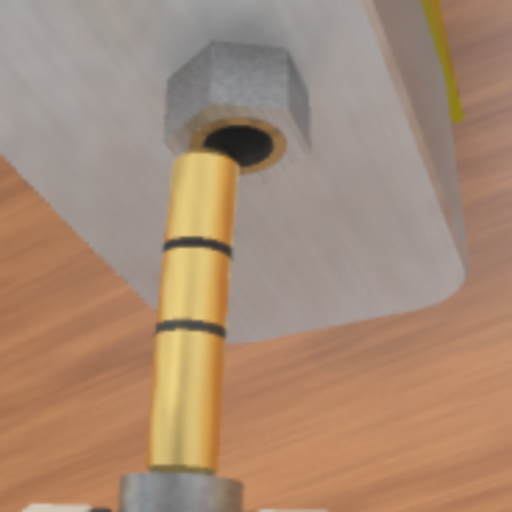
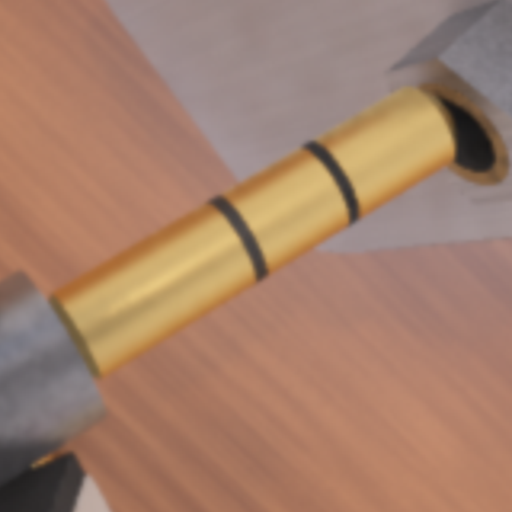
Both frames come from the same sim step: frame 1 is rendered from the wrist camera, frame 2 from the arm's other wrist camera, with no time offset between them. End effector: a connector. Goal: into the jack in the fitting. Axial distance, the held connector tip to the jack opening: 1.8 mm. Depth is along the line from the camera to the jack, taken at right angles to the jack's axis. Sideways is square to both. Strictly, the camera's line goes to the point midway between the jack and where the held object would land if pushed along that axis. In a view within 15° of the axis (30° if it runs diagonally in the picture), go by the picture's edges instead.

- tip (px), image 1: (207, 157)
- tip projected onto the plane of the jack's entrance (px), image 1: (207, 142)
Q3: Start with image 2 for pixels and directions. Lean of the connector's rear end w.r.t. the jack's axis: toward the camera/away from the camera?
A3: away
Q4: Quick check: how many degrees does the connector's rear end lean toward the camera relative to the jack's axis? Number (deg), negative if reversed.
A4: -6
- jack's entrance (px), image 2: (458, 135)
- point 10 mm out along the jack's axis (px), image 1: (238, 235)
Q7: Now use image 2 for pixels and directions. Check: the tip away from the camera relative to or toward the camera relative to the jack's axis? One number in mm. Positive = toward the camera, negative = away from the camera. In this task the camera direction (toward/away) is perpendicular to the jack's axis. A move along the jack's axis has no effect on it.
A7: 2.4
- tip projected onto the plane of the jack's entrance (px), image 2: (452, 104)
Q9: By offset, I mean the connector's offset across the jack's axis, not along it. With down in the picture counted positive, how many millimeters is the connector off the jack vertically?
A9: -1.9 mm
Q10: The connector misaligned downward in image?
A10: No
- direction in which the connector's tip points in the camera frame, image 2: [0.81, -0.47, 0.35]
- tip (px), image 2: (436, 119)
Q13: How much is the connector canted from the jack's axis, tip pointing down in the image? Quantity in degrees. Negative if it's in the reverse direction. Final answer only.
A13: 11
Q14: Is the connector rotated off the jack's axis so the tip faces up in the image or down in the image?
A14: down
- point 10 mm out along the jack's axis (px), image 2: (368, 221)
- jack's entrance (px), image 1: (238, 146)
